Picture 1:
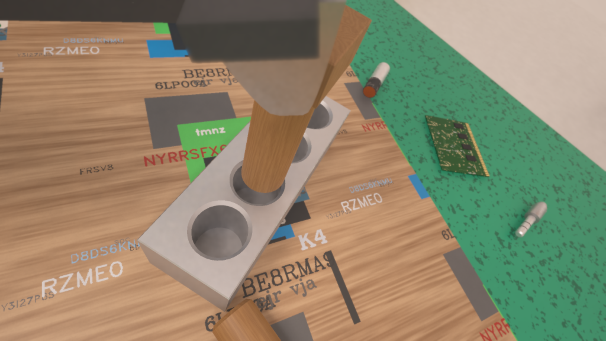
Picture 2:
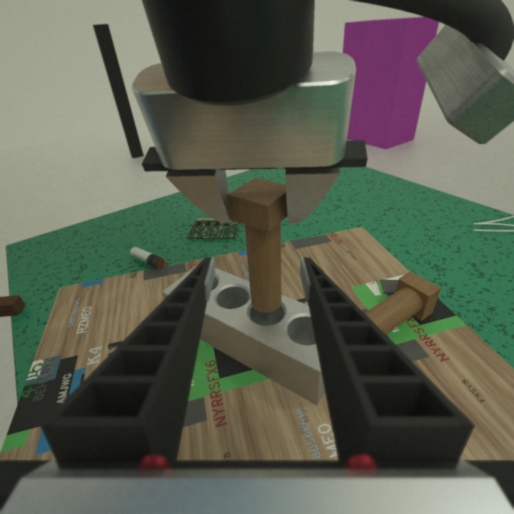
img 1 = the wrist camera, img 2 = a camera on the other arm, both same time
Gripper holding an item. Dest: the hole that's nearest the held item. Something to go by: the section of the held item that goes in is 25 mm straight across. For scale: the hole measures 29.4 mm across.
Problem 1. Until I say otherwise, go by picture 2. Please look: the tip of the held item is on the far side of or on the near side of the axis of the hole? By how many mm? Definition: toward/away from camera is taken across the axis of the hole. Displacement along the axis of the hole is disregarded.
2 mm to the far side

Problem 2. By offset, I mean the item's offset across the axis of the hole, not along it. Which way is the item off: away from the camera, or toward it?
away

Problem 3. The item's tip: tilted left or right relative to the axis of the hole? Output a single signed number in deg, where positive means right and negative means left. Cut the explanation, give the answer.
-1

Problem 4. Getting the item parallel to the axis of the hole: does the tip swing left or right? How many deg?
1 deg right
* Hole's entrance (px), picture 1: [258, 180]
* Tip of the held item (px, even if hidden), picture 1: [262, 175]
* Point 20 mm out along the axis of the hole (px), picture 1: [263, 162]
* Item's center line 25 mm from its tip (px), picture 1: [270, 150]
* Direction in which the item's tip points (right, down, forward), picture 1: [-0.26, 0.51, 0.82]
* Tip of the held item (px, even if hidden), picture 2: [266, 303]
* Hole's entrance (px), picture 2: [266, 310]
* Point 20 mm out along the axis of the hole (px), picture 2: [265, 292]
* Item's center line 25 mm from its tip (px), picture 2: [265, 280]
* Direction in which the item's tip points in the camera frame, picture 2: [0.05, 0.81, 0.59]
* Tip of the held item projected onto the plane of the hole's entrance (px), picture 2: [266, 309]
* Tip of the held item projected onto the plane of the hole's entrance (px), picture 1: [261, 181]

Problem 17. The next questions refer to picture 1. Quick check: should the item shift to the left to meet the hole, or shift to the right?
It should shift to the left.
